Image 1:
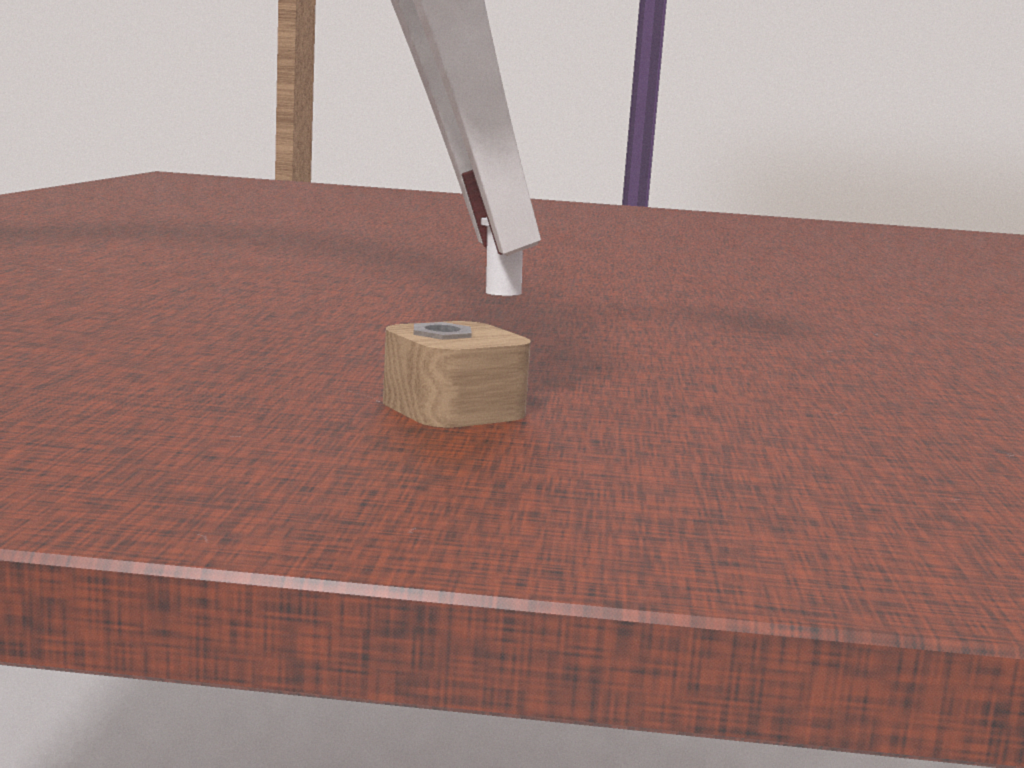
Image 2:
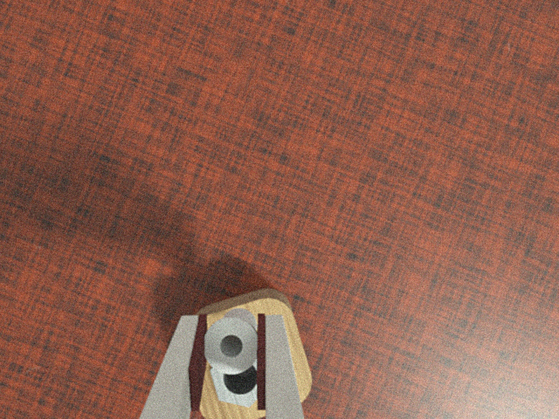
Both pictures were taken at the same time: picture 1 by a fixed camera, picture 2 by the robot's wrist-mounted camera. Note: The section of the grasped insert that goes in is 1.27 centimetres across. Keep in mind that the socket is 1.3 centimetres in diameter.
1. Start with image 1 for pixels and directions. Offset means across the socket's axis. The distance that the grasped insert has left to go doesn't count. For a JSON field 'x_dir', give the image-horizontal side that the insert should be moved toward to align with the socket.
left

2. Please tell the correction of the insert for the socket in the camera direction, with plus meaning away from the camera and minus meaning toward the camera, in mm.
-6 mm
